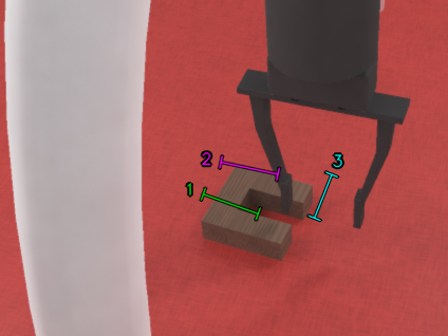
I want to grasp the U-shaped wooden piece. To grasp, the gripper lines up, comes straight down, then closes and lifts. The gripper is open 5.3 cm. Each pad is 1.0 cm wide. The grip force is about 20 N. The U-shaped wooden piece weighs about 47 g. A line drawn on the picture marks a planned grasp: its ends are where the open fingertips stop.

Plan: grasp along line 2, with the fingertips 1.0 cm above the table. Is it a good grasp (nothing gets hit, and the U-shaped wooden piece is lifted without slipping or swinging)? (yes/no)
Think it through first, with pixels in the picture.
Open fingertips: (220, 162) and (277, 174)
Way in: clear.
Between the pads: nothing. They close 0.5 cm to the side of it.
Answer: no
